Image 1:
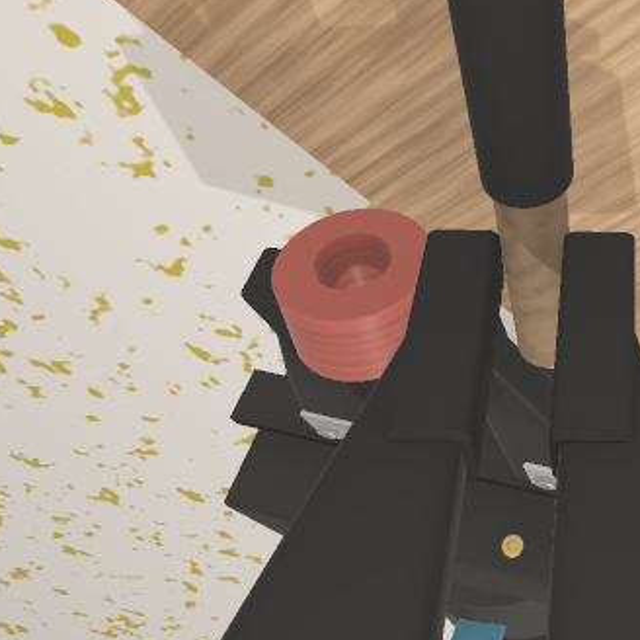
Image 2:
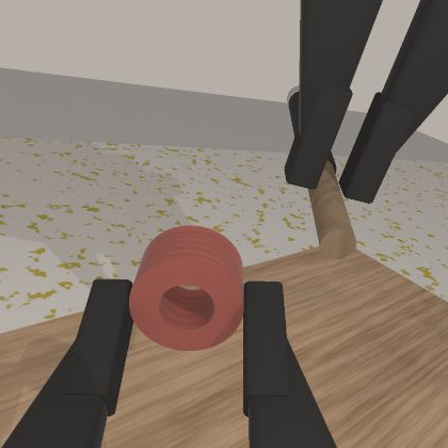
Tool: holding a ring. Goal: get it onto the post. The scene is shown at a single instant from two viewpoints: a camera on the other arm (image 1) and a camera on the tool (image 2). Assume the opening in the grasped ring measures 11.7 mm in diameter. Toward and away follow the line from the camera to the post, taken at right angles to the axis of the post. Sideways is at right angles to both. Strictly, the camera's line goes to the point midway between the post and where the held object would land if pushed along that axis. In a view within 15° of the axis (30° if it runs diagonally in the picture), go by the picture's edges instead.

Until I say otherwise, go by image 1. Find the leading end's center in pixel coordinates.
x=352, y=260
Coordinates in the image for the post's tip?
x=547, y=340
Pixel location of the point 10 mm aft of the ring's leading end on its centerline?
x=364, y=302
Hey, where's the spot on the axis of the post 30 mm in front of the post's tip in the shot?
x=558, y=430
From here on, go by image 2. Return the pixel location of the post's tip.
x=338, y=245
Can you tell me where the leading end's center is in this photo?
x=192, y=269
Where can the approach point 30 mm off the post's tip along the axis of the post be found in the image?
x=364, y=345
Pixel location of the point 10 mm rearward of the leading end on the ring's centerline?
x=188, y=294
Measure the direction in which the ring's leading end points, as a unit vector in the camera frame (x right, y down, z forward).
[-0.02, -0.49, 0.87]
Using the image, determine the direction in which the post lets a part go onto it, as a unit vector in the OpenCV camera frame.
[0.00, -0.59, 0.81]
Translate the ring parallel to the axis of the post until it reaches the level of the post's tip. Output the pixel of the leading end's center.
x=193, y=265
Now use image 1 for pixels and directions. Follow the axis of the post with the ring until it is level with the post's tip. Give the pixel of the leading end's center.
x=350, y=254
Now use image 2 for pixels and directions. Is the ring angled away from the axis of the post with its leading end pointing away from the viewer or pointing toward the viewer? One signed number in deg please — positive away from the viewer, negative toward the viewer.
7
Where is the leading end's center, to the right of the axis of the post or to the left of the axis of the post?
left
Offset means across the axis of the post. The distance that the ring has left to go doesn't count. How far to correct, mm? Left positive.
-34.4 mm
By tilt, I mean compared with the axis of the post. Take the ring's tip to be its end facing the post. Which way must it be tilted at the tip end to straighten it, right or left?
right
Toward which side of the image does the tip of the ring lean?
Left
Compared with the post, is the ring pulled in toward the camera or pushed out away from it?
Pushed out
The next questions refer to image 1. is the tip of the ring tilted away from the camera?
yes
